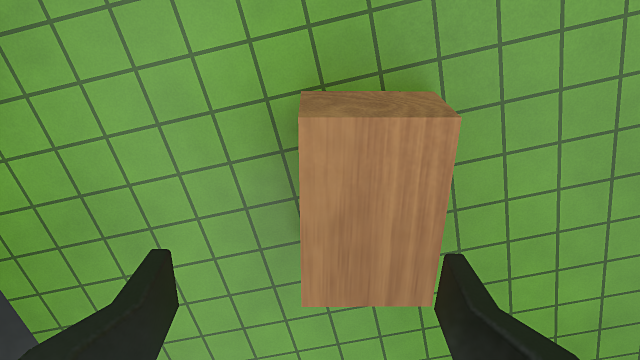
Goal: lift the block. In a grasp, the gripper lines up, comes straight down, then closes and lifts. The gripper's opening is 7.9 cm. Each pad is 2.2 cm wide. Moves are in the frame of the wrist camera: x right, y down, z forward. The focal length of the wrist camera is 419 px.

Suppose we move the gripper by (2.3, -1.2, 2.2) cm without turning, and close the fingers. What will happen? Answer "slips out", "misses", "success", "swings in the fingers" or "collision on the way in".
misses
